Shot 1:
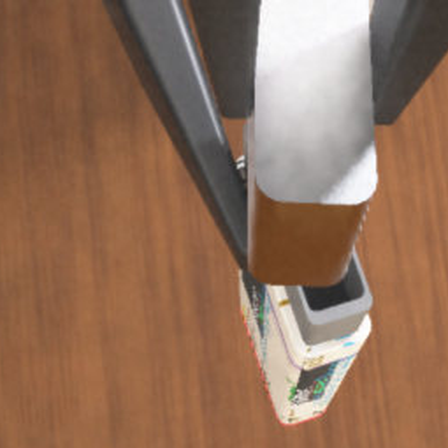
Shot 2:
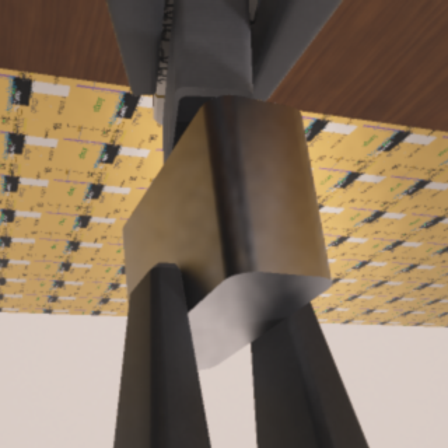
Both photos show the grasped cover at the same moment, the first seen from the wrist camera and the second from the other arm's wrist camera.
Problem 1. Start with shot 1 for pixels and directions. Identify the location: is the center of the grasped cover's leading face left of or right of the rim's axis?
left
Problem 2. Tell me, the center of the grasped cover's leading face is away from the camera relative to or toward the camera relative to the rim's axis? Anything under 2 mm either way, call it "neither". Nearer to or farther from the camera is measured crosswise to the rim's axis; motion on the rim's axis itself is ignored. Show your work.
Shot 1: leading end at [295, 166], rim at [307, 214]
Shot 2: leading end at [201, 180], rim at [201, 151]
Let g be the gap along the axis, d the offset away from shot 1's camera, and s the offset to the right in shot 1
s ≈ -3.2 mm
In shot 1 it looks 7.3 mm out along the axis: 0.37 g + 0.93 d + 0.03 s = 7.3
In shot 2 it looks 4.7 mm out along the axis: 0.88 g - 0.39 d + 0.26 s = 4.7
Solving: g = 8.3 mm, d = 4.6 mm
So: away
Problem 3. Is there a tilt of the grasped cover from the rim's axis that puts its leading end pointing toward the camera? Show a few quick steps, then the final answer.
Leading end at [295, 166]
20 mm back along its center line: [307, 91]
If it were straight, that would be at [302, 106]
The difference has a component of 16.6 px away from the camera
At about 6.49 px/mm, that's 16.6 / 6.49 = 2.6 mm
Its back end leans asin(2.6 / 20) = 7° that way, so its leading end points toward the camera
So: yes
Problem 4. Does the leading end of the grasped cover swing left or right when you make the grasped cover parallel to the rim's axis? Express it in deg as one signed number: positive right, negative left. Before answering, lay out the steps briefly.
Leading end at [295, 166]
20 mm back along its center line: [307, 91]
If it were straight, that would be at [302, 106]
The difference has a component of 3.0 px right
At about 6.91 px/mm, that's 3.0 / 6.91 = 0.4 mm
Its back end leans asin(0.4 / 20) = 1° that way, so its leading end points left
So: +1
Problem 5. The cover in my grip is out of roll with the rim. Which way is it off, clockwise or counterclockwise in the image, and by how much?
Clockwise, by 18°.
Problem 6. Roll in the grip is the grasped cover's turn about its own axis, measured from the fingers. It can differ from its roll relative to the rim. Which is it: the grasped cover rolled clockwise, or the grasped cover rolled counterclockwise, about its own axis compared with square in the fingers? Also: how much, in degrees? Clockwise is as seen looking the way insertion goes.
0°
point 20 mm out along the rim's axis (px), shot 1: [315, 165]
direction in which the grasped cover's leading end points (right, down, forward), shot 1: [-0.11, 0.25, 0.96]
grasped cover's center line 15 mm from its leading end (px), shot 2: [211, 261]
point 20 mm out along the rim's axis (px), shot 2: [203, 257]
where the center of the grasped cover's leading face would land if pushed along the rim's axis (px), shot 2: [200, 135]
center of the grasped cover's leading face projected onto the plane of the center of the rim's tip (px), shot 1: [293, 186]
